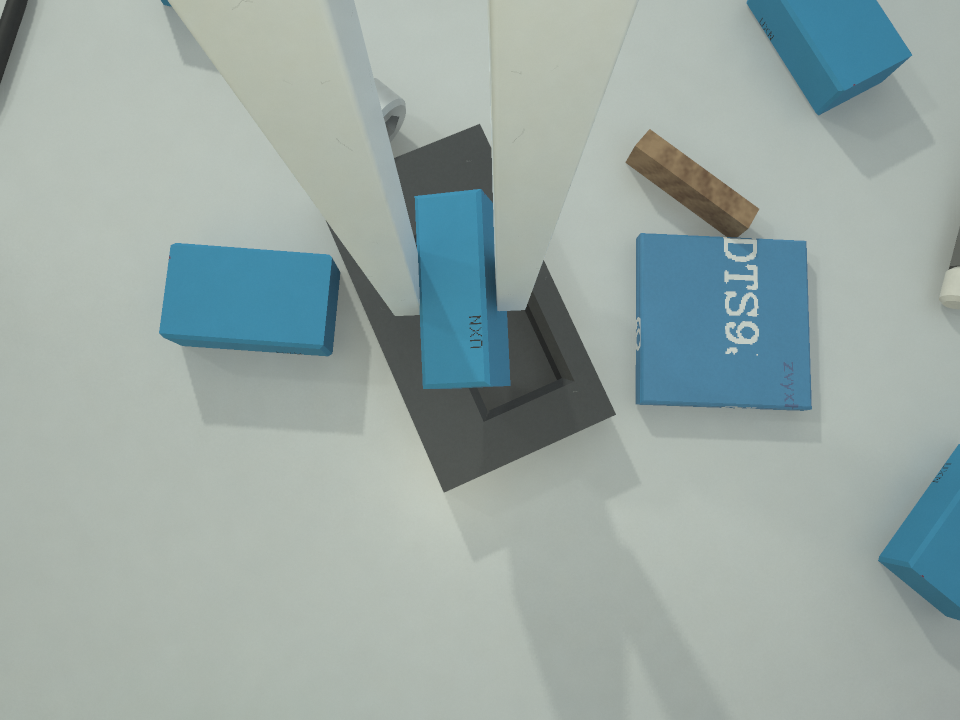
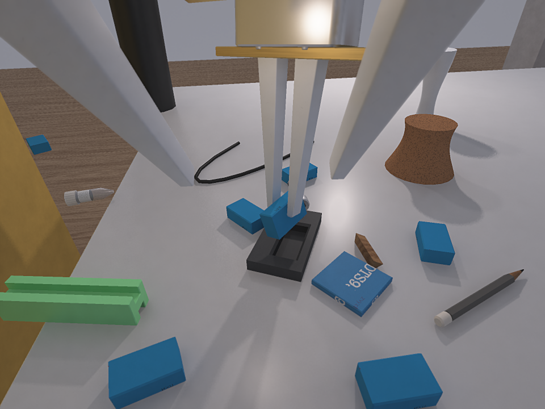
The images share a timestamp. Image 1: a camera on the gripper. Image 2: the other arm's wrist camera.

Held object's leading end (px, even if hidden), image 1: x=477, y=302
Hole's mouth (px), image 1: x=487, y=310
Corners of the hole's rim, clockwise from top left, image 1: x=413, y=244, x=487, y=213, x=563, y=377, x=488, y=410
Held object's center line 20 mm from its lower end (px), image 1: x=451, y=289
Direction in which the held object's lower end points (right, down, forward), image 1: [0.22, 0.03, 0.98]
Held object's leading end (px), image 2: x=287, y=225
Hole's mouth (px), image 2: x=291, y=238
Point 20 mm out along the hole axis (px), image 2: x=291, y=217
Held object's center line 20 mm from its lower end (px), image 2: x=280, y=202
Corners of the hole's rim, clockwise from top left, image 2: x=287, y=221, x=308, y=225, x=295, y=258, x=272, y=253
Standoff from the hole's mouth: 11.9 mm
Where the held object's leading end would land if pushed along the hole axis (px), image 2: x=287, y=237
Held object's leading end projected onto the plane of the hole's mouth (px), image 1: x=475, y=314

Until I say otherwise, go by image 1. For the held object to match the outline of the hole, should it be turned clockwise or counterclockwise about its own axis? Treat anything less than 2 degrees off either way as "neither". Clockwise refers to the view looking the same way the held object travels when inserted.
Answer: Counterclockwise

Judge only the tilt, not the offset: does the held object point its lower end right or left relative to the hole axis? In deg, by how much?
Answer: Right, 15 degrees

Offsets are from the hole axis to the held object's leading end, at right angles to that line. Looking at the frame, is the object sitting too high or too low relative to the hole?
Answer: Too low

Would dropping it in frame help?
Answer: No

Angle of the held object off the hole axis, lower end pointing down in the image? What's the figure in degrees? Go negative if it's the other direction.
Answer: -6

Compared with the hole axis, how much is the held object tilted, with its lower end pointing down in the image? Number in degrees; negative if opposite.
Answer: -6
